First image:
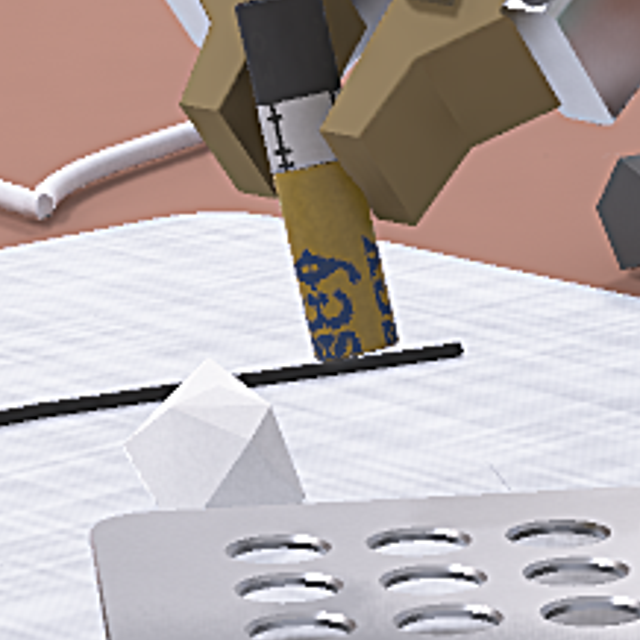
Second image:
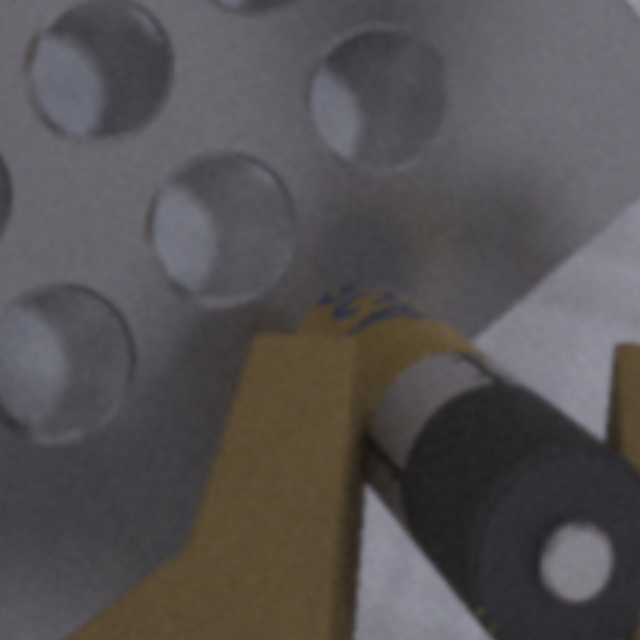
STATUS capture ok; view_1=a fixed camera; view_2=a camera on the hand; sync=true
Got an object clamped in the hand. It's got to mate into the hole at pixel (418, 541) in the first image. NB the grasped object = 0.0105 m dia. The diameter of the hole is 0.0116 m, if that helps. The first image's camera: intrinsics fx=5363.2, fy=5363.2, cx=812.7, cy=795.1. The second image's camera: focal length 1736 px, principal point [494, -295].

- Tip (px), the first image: [358, 352]
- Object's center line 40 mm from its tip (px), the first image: [283, 27]
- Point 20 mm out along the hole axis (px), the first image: [413, 379]
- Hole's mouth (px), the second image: [221, 228]
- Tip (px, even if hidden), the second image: [360, 354]
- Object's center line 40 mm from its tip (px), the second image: [543, 530]
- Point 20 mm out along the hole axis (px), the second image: [196, 265]
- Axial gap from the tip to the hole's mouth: 20.6 mm
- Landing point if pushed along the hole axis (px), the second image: [364, 304]
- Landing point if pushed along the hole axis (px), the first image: [364, 517]

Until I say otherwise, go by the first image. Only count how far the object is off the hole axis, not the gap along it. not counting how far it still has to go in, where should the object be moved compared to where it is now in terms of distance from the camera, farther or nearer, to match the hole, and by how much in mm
nearer, 12.0 mm

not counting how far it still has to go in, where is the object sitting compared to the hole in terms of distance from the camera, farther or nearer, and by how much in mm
farther, 12.0 mm

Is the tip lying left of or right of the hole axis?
Left

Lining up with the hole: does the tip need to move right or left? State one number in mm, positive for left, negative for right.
-6.5

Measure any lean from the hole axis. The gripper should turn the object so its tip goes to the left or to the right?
So the tip goes to the left.

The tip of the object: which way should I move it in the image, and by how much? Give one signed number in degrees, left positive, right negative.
11°

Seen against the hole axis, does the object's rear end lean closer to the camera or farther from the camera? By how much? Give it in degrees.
Farther, 9 degrees

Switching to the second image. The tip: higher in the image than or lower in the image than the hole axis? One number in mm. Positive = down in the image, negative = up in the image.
6.3

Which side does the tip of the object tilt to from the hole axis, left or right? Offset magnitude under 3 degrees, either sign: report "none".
Left

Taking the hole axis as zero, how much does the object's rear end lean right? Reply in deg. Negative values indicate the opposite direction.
14
